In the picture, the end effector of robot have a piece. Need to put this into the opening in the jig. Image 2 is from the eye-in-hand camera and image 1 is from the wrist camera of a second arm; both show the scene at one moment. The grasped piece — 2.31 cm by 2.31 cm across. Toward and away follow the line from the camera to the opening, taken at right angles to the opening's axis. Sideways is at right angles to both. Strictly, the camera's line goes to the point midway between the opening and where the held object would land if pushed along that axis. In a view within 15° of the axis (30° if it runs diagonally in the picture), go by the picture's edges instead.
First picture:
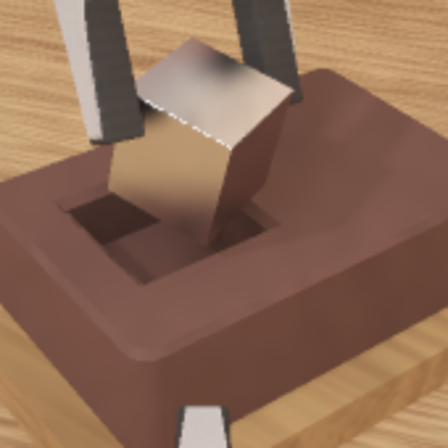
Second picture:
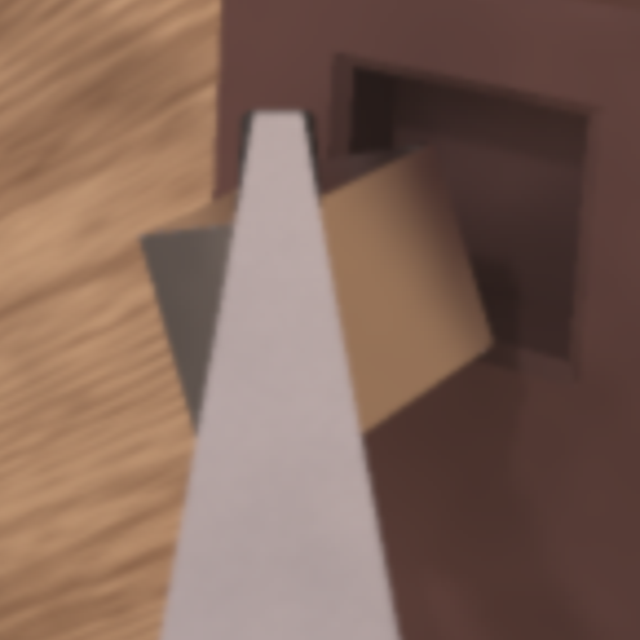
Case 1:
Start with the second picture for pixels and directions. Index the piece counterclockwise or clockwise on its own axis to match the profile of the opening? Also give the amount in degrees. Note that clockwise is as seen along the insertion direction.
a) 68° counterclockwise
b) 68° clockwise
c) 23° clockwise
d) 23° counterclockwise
c
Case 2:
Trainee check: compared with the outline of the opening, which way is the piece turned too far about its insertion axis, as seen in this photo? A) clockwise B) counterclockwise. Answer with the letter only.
B
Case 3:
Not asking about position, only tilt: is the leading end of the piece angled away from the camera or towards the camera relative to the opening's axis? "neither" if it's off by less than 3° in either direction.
towards
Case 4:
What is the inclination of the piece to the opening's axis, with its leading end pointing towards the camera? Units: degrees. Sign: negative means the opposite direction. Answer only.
12
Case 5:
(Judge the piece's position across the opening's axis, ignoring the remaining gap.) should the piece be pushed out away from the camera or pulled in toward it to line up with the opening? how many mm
pulled in toward the camera, 4.9 mm
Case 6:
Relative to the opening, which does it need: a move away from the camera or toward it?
toward
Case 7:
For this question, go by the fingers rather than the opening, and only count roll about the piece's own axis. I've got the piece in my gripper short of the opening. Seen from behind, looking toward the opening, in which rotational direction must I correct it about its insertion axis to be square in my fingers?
Clockwise
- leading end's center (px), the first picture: (187, 187)
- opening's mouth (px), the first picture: (165, 213)
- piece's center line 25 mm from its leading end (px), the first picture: (210, 90)
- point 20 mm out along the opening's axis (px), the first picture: (163, 130)
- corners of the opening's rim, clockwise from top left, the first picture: (65, 203), (184, 157), (268, 223), (143, 277)
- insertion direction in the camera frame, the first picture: [-0.02, 0.81, 0.58]
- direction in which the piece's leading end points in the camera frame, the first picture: [-0.20, 0.71, 0.68]
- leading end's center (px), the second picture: (388, 250)
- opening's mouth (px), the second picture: (452, 215)
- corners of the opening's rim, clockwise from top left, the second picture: (346, 70), (583, 120), (563, 369), (333, 302)
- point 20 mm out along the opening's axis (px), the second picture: (378, 277)
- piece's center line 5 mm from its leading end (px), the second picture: (360, 265)
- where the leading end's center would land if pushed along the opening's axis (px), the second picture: (416, 227)
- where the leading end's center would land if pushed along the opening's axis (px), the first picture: (188, 219)
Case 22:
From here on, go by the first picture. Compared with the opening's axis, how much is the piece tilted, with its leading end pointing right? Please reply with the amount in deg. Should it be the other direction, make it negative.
-10
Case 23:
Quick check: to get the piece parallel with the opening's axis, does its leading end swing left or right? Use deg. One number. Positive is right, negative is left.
10
